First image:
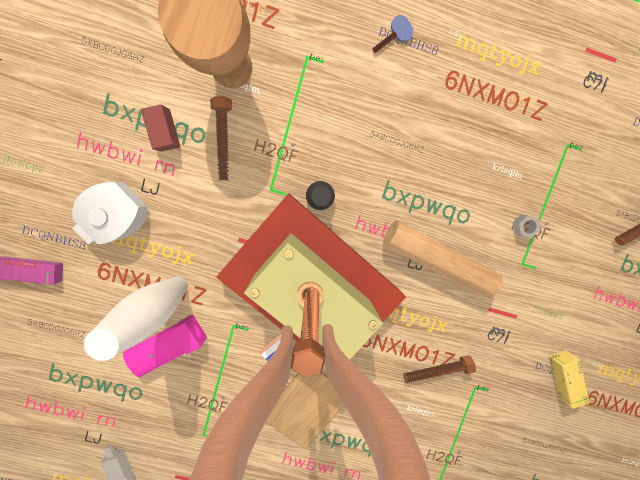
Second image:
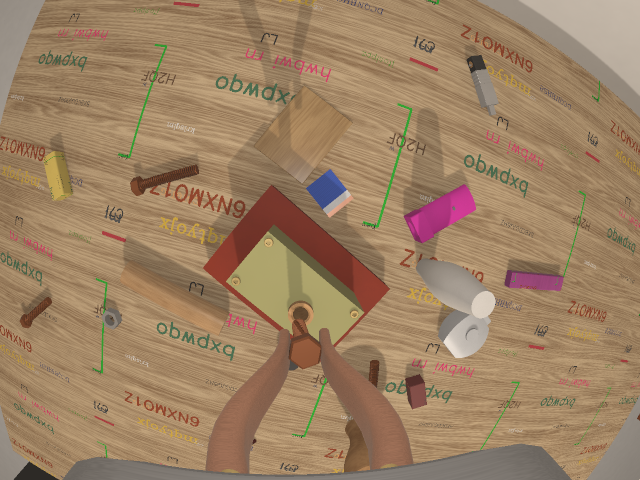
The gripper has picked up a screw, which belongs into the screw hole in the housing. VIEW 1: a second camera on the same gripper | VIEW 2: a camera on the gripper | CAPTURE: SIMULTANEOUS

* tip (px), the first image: (312, 294)
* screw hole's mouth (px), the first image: (310, 296)
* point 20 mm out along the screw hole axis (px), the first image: (310, 306)
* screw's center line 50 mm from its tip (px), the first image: (309, 340)
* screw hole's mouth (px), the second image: (300, 315)
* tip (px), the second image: (298, 325)
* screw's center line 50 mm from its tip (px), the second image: (303, 344)
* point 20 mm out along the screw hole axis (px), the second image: (300, 325)
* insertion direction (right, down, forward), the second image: [-0.06, -0.14, 0.99]
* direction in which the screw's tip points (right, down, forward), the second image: [-0.11, 0.05, 0.99]
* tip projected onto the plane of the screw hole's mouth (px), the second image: (298, 320)
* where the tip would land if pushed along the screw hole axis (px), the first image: (312, 290)

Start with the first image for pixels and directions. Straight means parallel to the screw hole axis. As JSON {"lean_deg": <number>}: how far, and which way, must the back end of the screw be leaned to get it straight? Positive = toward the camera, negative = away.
{"lean_deg": 11}

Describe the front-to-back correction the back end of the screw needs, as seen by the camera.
Leaning toward the camera

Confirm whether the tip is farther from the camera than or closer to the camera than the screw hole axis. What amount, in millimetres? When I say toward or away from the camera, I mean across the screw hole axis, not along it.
closer, 4 mm

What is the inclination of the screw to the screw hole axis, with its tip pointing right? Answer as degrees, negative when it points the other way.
4

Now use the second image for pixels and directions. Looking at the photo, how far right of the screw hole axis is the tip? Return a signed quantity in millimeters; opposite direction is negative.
-1

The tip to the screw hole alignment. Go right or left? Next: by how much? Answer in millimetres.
right, 1 mm

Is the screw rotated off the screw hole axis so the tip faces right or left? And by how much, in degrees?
left, 3°

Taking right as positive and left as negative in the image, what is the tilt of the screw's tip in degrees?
-3°
